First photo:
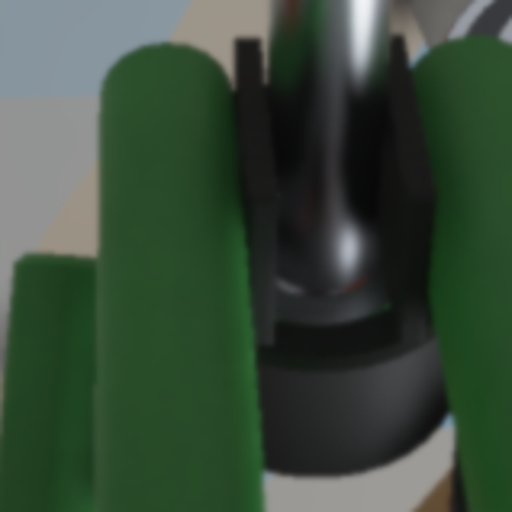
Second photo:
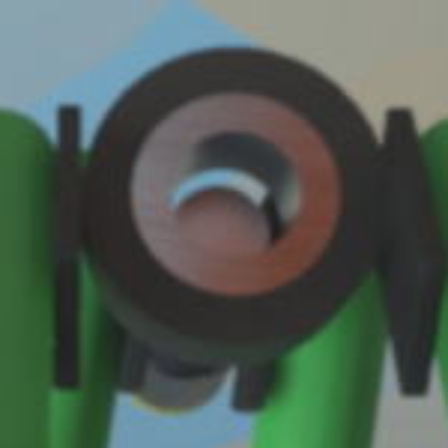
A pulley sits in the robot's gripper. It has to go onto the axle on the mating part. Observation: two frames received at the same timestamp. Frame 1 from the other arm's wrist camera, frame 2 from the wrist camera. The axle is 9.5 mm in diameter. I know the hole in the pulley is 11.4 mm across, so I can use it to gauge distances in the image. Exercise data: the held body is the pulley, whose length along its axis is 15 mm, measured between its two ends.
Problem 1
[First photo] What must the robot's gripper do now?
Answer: It's lined up and straight, so push it straight on.
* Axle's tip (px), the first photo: (318, 251)
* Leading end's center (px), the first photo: (314, 248)
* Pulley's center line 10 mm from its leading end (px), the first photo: (311, 328)
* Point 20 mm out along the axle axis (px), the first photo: (311, 405)
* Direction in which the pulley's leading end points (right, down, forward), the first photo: [-0.07, -0.73, -0.68]
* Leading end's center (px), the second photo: (222, 227)
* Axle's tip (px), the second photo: (218, 233)
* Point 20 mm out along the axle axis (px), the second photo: (236, 186)
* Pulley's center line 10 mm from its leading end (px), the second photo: (231, 204)
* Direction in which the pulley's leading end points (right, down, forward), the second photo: [0.06, 0.22, 0.97]
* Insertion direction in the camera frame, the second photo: [0.06, 0.21, 0.98]
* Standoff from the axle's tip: 0.2 mm
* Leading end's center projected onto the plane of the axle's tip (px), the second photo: (222, 228)
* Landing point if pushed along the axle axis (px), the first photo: (314, 246)
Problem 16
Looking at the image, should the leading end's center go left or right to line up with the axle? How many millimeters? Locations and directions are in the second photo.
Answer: Left, 0.4 mm
